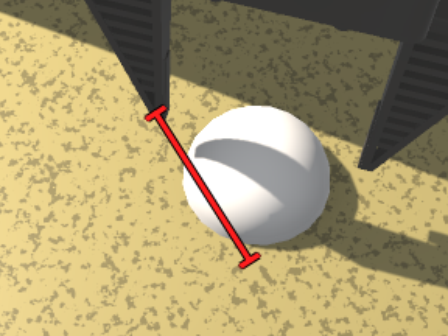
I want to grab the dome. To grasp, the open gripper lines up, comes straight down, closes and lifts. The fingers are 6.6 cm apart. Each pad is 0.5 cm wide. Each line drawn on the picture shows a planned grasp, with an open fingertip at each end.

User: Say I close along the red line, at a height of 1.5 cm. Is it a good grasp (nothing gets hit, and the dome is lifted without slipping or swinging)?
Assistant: No.
